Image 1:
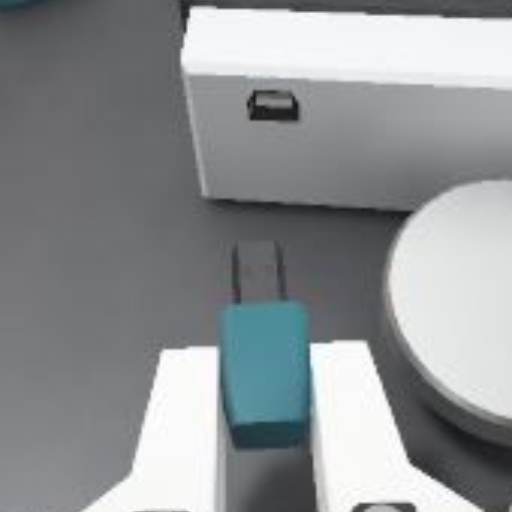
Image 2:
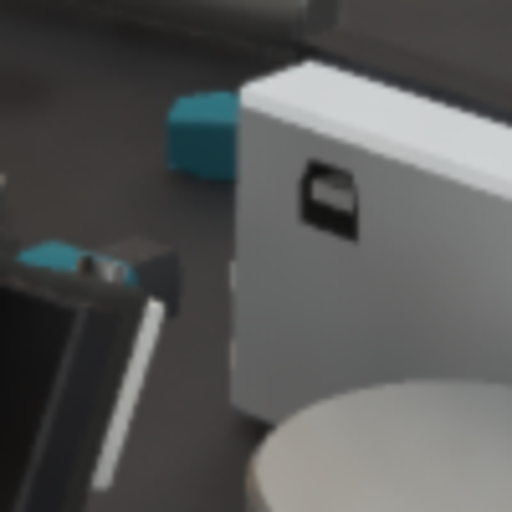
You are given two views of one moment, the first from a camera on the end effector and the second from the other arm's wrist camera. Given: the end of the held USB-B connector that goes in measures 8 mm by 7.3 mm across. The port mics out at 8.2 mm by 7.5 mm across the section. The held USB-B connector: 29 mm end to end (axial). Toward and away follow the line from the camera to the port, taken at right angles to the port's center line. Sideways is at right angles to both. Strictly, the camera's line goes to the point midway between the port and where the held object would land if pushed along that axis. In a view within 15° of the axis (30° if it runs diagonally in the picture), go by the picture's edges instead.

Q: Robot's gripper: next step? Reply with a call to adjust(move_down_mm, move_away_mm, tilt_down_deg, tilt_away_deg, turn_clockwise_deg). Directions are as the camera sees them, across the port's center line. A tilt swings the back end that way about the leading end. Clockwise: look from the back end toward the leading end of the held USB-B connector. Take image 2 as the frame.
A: adjust(-0.1, -0.1, 1, 11, 0)

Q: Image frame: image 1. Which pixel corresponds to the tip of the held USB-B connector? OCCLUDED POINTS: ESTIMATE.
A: (256, 254)

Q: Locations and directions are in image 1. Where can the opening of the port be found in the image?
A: (273, 106)

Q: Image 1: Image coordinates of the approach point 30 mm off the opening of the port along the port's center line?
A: (256, 256)

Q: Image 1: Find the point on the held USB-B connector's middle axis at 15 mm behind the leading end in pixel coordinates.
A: (262, 339)

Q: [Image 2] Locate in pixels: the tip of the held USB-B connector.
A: (153, 273)

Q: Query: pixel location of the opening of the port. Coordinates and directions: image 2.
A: (329, 199)

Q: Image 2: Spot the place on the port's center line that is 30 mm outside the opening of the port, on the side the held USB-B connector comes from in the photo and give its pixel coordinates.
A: (150, 274)

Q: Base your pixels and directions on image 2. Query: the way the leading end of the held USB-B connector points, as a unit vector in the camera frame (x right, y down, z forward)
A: [0.48, -0.10, 0.87]

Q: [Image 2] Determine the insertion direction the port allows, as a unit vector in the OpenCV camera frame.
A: [0.63, -0.18, 0.76]

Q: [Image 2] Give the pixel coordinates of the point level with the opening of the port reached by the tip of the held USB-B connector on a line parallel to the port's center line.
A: (329, 199)

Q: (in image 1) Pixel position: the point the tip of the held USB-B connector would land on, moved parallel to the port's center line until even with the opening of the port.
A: (273, 106)

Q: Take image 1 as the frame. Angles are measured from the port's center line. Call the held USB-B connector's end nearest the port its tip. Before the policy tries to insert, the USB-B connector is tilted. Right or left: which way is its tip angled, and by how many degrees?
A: Left, 9 degrees
